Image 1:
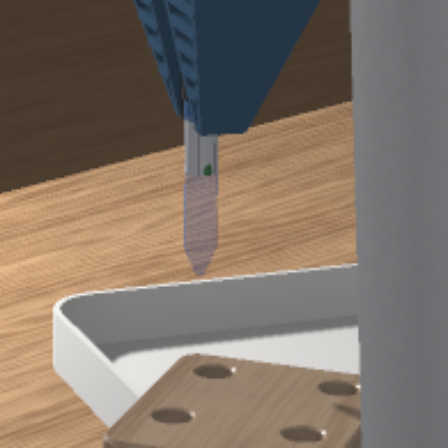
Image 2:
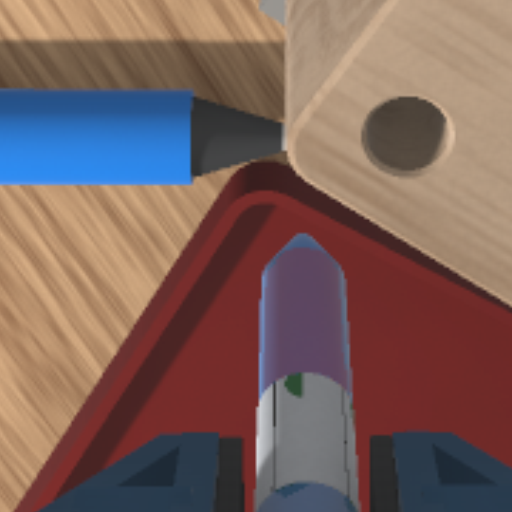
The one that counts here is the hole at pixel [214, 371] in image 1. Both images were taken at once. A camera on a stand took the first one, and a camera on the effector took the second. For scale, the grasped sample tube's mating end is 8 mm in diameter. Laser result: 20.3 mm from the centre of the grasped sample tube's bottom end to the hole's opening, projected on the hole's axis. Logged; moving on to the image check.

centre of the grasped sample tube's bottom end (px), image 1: (199, 275)
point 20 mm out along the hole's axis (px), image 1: (215, 291)
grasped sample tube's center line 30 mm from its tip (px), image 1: (201, 155)
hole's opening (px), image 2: (407, 136)
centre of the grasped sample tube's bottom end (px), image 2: (302, 242)
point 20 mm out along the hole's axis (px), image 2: (422, 235)
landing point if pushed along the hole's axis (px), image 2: (301, 140)
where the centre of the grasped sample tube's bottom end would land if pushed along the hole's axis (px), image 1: (198, 354)

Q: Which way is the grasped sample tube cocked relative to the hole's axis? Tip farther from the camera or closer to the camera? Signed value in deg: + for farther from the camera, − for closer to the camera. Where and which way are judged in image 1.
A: 0

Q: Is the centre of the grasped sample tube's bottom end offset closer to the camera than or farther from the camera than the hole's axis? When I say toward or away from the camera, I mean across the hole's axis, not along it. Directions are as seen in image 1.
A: farther

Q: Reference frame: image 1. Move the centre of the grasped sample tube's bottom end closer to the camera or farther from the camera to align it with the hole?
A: closer
